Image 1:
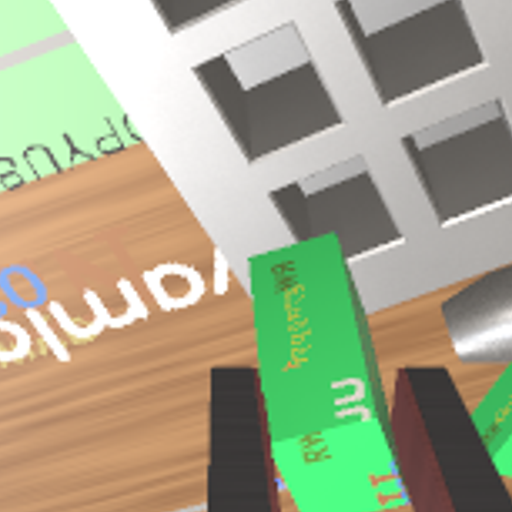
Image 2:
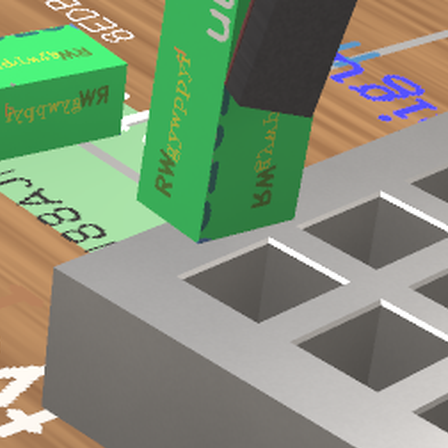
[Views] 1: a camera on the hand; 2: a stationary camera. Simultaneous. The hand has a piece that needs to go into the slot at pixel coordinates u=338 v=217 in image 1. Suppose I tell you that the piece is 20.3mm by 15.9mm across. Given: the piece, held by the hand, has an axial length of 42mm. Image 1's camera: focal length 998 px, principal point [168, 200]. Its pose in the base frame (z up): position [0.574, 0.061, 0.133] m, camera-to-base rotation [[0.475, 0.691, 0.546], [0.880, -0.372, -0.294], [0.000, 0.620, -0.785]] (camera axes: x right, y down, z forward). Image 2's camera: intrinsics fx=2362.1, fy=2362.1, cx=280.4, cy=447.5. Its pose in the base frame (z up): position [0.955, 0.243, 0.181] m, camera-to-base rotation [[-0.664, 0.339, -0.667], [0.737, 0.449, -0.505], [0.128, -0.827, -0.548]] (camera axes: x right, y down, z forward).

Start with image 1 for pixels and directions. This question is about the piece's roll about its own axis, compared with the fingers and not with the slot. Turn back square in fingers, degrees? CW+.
+21°

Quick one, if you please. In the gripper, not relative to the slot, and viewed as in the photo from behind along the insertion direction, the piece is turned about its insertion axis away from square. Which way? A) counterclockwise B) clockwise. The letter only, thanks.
A

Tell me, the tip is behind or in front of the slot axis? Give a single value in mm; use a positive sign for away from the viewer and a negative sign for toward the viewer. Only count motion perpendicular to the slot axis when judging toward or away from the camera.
+6

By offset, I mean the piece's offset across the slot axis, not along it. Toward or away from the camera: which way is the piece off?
Away from the camera

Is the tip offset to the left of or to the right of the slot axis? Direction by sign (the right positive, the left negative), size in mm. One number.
-8

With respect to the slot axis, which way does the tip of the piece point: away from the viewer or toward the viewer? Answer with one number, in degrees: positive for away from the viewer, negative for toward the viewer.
+2

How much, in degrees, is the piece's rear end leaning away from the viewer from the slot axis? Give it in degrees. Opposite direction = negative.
-2

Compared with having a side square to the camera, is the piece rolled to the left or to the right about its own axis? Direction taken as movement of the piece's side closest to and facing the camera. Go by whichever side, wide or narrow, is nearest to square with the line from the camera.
left

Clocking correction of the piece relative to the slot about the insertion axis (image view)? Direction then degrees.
CCW 7 deg

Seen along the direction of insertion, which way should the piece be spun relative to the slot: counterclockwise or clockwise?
It should be spun counterclockwise.
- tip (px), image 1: [308, 286]
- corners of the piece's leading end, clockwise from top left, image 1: [248, 257], [335, 231], [365, 313], [282, 336]
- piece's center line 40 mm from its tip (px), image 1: [339, 465]
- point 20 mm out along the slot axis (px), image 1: [354, 293]
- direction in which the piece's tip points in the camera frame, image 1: [0.00, -0.59, 0.81]
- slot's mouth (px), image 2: [264, 279]
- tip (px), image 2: [215, 209]
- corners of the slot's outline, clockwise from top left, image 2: [181, 276], [269, 239], [345, 281], [258, 320]
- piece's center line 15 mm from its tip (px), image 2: [229, 126]
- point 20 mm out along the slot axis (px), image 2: [279, 169]
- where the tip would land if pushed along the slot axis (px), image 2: [208, 263]
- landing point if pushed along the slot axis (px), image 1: [302, 249]

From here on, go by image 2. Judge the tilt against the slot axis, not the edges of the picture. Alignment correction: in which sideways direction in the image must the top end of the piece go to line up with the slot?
Left

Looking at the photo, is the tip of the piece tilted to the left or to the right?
To the left.
